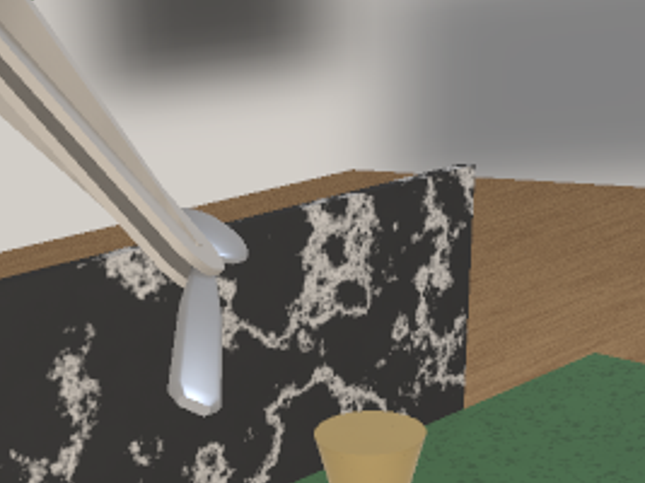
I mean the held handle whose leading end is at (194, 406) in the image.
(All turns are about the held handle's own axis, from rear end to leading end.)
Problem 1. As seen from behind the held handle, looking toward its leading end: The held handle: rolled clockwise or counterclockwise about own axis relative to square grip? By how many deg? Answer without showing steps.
18 degrees clockwise

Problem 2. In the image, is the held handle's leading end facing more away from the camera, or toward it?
Toward
